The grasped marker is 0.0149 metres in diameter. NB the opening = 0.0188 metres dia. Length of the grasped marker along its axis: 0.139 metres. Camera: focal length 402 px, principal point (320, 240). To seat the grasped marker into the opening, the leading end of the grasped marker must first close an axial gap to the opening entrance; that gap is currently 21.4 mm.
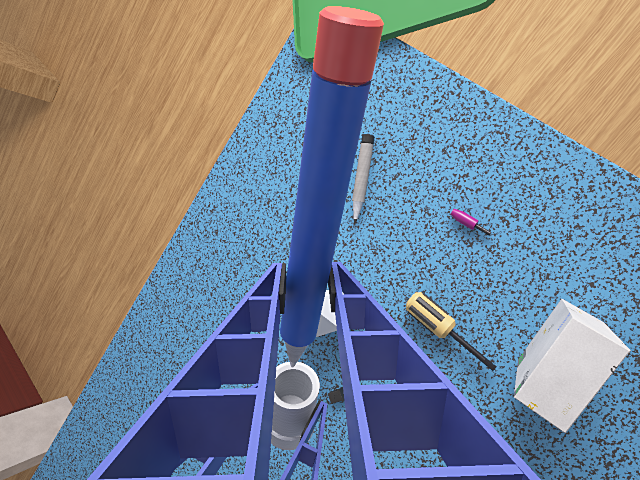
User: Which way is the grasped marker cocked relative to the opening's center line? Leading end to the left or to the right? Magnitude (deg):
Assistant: 2 degrees left

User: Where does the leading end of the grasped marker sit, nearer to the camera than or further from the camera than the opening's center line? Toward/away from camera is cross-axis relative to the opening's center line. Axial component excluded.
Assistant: nearer

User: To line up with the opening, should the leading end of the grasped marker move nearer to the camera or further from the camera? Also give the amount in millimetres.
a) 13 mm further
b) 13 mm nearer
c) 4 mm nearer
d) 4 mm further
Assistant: d

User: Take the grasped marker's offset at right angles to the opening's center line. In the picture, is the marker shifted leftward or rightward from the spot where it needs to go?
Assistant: It's shifted leftward.

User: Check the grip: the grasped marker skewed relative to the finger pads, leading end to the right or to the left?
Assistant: left

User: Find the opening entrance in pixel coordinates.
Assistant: (293, 384)

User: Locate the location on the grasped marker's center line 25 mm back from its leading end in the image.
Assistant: (298, 330)

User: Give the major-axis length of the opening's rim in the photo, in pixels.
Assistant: 39

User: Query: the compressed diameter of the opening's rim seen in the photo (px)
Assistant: 35

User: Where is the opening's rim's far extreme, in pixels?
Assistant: (295, 367)

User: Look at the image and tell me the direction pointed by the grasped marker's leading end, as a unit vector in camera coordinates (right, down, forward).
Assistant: [-0.14, 0.77, 0.62]

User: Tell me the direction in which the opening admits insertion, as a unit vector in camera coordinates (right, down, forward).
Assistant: [-0.10, 0.77, 0.63]

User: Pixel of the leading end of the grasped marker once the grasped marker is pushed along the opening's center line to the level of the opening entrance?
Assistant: (289, 391)
